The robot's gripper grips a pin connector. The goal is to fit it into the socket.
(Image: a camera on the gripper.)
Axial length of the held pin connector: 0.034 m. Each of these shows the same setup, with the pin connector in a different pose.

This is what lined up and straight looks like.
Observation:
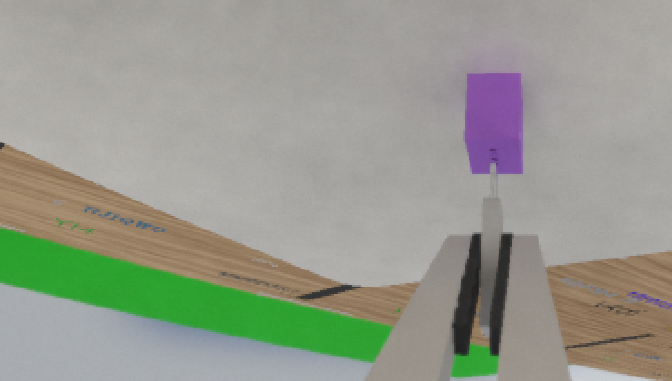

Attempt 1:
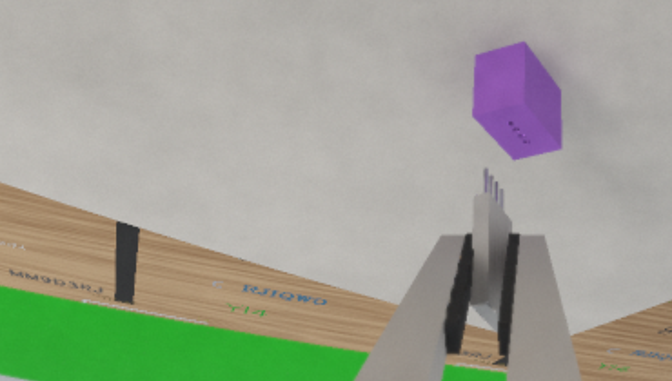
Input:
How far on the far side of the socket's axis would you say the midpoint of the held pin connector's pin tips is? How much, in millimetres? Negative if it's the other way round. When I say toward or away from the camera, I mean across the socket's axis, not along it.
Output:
14.2
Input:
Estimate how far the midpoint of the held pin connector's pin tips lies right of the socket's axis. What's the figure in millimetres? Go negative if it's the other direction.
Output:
-5.0
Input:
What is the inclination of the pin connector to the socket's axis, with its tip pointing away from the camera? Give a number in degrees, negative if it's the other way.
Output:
10
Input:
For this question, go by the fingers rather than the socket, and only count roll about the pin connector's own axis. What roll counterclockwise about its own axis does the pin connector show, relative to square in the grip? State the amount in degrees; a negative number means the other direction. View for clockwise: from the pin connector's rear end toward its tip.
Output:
22
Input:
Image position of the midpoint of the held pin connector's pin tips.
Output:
(493, 179)

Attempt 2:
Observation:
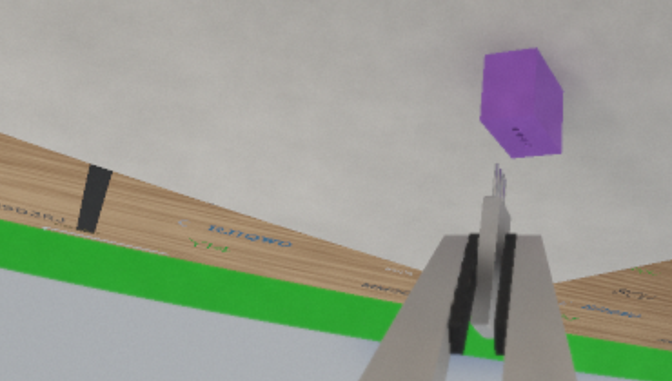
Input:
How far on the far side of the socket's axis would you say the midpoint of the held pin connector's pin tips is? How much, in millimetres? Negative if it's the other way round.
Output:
7.8
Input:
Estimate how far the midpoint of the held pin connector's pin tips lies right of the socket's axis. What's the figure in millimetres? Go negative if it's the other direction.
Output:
-3.9
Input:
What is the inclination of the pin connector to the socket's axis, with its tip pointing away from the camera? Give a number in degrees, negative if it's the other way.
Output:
1
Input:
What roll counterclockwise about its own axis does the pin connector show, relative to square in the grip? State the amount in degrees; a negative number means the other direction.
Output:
8
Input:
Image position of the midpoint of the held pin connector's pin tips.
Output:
(501, 171)

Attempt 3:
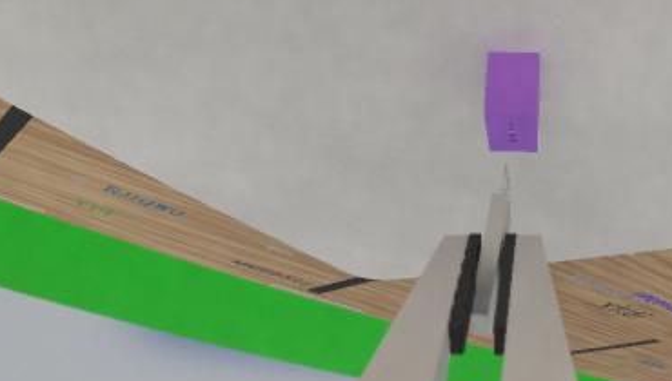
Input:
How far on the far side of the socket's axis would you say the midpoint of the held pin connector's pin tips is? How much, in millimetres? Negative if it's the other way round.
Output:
-2.1
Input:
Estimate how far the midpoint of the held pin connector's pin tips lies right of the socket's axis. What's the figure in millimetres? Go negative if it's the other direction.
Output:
-0.4
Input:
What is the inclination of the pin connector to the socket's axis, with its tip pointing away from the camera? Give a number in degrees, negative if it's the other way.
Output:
7
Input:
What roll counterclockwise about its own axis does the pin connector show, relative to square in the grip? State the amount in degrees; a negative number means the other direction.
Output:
-1
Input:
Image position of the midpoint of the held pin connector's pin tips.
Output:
(508, 175)

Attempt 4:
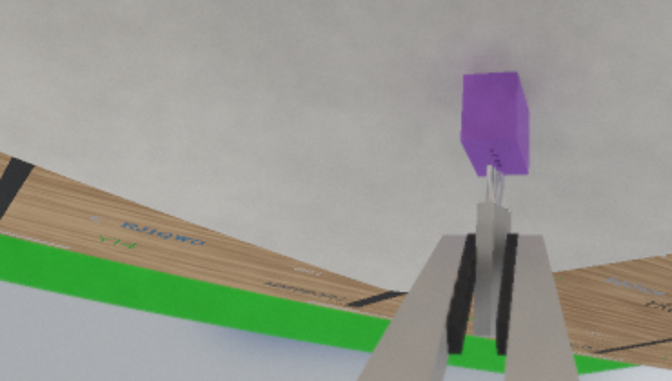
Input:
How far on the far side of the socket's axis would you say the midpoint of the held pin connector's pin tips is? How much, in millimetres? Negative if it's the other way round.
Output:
0.0
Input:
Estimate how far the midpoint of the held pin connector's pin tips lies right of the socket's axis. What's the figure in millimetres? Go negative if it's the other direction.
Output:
0.0
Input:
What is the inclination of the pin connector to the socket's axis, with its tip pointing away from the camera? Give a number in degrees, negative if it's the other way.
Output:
-11
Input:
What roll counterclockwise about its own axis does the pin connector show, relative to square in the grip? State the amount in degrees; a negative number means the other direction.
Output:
15
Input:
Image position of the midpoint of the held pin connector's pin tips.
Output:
(495, 169)
